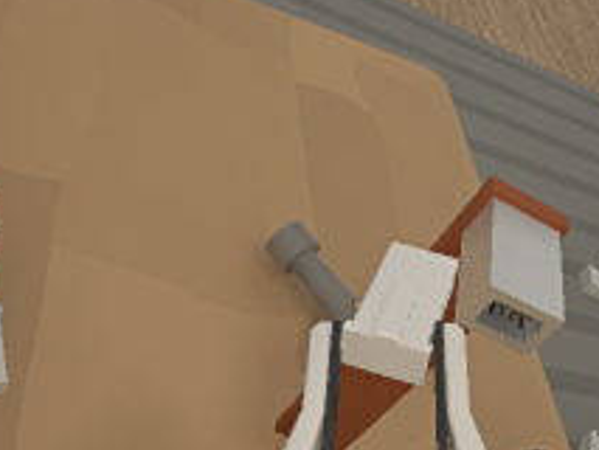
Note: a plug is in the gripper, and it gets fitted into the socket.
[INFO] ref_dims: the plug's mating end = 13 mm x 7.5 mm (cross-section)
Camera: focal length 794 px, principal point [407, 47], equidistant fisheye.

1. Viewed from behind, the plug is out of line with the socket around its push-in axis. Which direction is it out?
Counterclockwise

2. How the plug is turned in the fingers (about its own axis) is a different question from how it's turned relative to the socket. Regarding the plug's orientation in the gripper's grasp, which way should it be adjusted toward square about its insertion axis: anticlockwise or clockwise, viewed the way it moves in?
Anticlockwise

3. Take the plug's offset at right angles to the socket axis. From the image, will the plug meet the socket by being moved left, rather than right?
No

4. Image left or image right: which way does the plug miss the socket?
Image left

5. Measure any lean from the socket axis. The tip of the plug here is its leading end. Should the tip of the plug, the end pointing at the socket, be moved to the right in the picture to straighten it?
No

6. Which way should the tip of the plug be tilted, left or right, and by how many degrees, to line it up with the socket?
Left, 9 degrees

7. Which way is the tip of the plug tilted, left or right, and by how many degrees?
Right, 9 degrees

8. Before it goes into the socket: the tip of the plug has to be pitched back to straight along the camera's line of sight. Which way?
Toward the lens

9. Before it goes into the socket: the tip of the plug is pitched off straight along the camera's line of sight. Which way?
Away from the lens

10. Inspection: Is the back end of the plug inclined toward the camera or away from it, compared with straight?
The back end is inclined 5° toward the camera.

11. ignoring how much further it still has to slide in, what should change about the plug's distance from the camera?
make it farther

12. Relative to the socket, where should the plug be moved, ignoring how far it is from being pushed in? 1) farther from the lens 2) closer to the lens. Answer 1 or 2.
1
